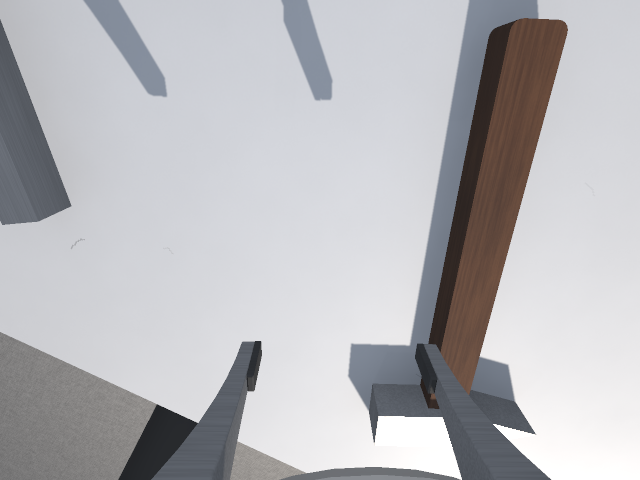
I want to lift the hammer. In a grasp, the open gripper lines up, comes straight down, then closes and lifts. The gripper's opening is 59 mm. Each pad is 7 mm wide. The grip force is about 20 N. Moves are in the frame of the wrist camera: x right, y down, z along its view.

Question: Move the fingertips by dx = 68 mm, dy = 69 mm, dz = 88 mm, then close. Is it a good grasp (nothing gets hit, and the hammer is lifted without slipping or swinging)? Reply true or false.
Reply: false

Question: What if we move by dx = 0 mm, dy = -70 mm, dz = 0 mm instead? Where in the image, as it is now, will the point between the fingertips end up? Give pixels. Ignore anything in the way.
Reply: (338, 165)

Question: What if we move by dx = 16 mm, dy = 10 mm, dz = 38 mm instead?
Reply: (367, 345)

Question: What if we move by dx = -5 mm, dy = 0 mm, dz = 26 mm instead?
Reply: (325, 331)

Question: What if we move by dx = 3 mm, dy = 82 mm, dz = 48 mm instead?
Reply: (339, 477)
